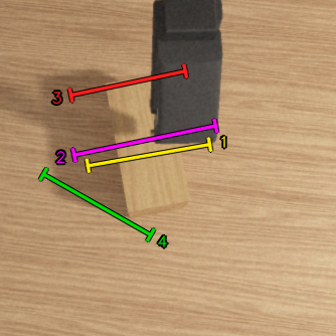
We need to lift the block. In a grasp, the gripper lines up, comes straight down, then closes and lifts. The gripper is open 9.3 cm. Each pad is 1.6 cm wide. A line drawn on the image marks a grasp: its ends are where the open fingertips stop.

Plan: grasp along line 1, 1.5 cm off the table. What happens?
It's held firmly, and lifts cleanly.
